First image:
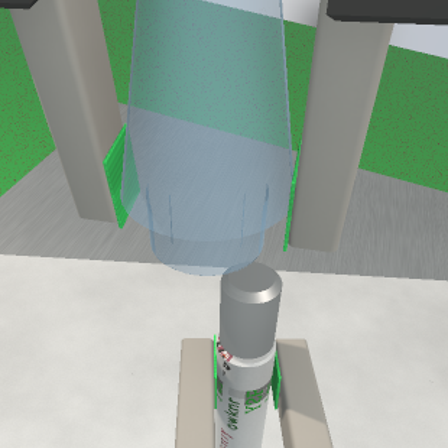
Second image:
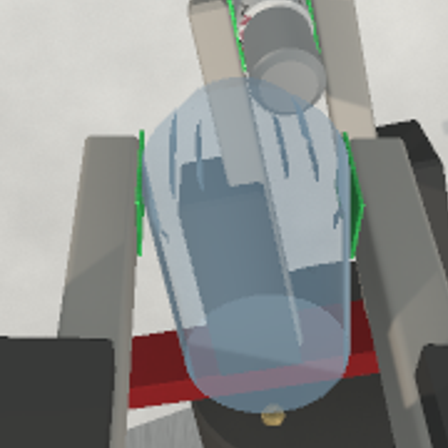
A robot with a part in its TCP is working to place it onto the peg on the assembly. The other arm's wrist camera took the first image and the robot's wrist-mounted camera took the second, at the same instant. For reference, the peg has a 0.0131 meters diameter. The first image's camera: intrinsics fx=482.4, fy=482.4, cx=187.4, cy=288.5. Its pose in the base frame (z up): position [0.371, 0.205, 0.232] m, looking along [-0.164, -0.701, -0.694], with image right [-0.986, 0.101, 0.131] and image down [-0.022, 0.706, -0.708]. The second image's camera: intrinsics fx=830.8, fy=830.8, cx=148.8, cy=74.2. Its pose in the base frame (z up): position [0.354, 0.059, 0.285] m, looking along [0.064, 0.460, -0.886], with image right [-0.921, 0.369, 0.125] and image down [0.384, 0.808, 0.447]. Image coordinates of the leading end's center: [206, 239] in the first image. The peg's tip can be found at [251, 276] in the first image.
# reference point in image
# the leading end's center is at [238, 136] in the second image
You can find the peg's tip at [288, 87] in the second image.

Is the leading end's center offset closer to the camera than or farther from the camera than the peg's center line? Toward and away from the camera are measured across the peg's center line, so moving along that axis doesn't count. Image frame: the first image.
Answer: closer
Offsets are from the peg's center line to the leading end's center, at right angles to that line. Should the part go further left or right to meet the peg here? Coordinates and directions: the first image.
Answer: right
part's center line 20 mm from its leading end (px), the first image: [207, 143]
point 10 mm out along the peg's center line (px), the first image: [254, 238]
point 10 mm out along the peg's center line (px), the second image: [295, 117]
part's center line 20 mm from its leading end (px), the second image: [248, 213]
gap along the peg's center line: 10.6 mm
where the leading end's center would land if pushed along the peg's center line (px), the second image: [234, 103]
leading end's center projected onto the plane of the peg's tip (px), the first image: [206, 280]
